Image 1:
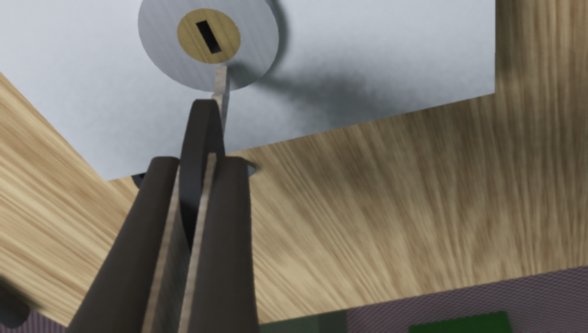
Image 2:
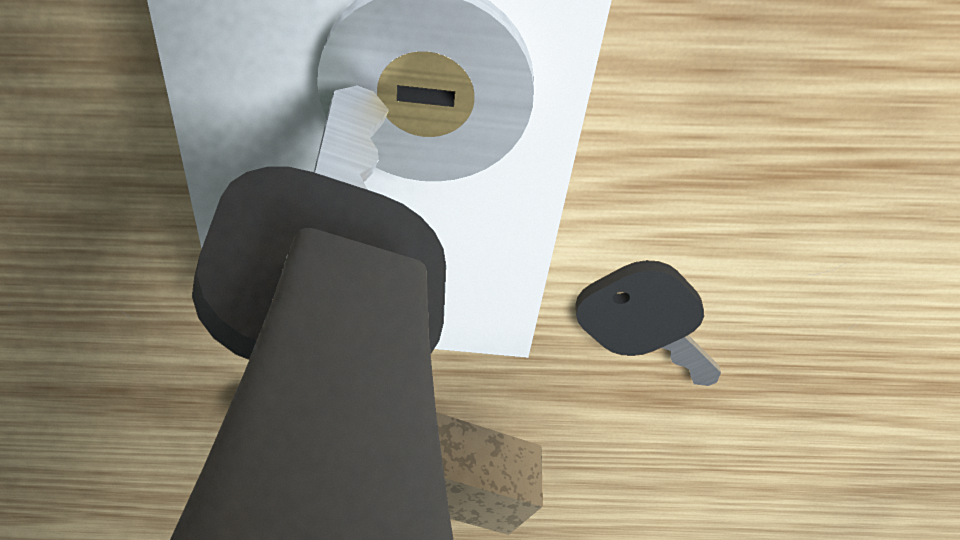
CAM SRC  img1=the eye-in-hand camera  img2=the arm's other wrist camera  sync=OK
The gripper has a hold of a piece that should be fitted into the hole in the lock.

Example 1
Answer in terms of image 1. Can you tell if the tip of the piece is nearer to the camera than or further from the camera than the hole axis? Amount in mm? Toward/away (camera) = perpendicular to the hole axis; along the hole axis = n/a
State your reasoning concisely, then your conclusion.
Image 1: tip at (224, 72), hole at (209, 37)
Image 2: tip at (362, 95), hole at (425, 96)
Let g be the gap along the axis, d the offset away from image 1's camera, and s the offset to the right in image 1
s ≈ 4.8 mm
In image 1 it looks 6.7 mm out along the axis: 0.56 g + 0.83 d - 0.03 s = 6.7
In image 2 it looks 1.4 mm out along the axis: 0.53 g - 0.4 d + 0.74 s = 1.4
Solving: g = 1.4 mm, d = 7.3 mm
=> Further, 7.3 mm
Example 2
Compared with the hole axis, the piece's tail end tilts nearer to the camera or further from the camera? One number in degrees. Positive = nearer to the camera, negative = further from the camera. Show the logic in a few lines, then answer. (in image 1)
If it were straight, the piece would be seen about 37° from end-on
It's seen about 35° from end-on
Its tail end leans 37 - 35 = 2° nearer to the camera, so its tip points further from the camera
=> 2
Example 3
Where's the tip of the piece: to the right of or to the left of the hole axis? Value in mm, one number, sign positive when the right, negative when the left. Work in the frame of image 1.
4.8
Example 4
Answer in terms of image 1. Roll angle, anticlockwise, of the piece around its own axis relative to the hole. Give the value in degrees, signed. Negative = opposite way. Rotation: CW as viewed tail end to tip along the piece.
-18
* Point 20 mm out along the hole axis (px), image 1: (196, 96)
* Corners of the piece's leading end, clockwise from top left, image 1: (218, 68), (229, 68), (229, 76), (219, 76)
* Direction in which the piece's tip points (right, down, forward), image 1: [0.00, -0.72, 0.69]
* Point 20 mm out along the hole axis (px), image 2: (411, 183)
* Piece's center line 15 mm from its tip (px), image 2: (350, 161)
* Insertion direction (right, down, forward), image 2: [0.03, -0.70, 0.71]
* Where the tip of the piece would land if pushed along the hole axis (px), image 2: (364, 89)
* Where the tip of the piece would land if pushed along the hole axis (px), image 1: (225, 68)
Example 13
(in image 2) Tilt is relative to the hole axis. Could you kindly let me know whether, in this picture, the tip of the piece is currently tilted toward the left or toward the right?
The tip is tilted toward the left.
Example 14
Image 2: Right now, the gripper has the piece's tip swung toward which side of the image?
Left
